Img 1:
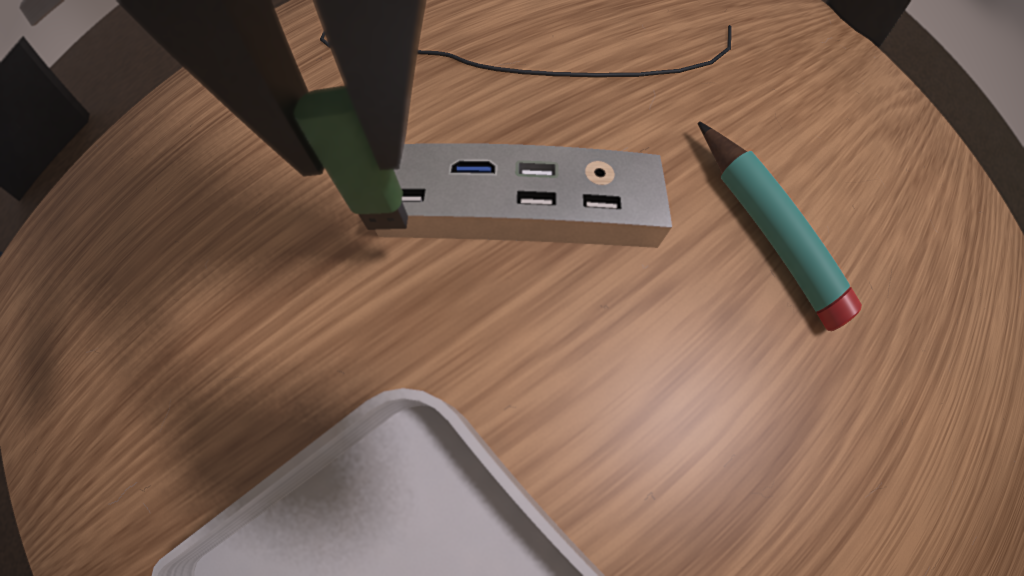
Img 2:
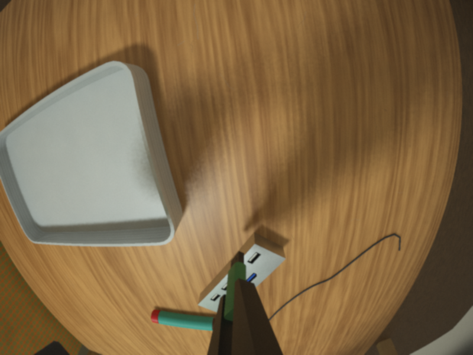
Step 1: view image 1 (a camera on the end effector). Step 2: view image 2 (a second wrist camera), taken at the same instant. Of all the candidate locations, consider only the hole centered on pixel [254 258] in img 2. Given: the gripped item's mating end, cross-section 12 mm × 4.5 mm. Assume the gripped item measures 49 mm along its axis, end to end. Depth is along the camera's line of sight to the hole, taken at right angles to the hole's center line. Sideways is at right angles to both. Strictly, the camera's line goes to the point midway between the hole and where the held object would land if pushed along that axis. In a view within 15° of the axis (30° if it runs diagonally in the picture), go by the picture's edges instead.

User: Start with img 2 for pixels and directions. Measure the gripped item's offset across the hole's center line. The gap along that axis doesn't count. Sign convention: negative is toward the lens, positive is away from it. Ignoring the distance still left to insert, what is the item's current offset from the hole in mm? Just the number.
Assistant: -9.4
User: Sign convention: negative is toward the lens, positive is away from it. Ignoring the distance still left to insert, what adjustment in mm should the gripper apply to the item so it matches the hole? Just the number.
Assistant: 9.4
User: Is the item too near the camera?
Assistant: Yes
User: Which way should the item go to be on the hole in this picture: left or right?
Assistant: right
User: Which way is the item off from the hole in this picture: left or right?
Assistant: left
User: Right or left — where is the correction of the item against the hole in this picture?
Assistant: Right
